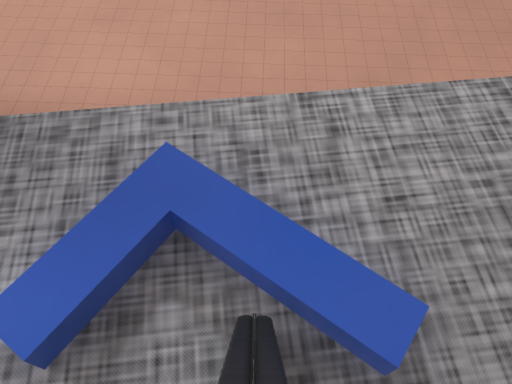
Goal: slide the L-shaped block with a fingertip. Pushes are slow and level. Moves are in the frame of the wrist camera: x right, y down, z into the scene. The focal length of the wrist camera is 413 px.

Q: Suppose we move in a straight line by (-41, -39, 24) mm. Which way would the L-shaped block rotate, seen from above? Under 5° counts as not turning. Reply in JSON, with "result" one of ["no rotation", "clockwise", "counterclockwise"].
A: {"result": "no rotation"}

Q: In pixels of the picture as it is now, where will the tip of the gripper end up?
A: (153, 210)
